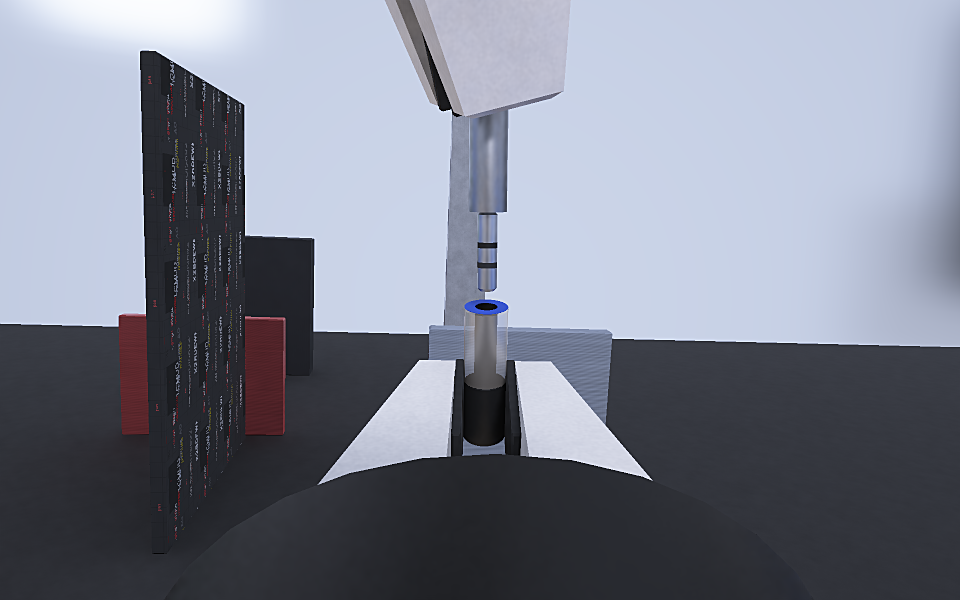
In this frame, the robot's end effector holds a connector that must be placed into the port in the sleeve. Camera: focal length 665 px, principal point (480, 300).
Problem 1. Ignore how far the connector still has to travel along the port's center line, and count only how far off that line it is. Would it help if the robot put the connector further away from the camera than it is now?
Yes

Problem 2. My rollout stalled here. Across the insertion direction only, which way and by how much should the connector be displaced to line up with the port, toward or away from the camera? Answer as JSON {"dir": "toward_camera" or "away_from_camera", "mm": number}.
{"dir": "away_from_camera", "mm": 4.2}

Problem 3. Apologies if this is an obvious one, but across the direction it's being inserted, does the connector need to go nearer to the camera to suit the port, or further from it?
further

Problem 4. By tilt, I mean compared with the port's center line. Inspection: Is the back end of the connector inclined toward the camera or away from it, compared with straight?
The back end is inclined 8° away from the camera.

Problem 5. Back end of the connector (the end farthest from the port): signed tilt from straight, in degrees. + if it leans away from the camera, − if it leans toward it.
8°

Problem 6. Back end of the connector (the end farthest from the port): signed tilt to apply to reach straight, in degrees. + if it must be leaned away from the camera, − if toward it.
-8°
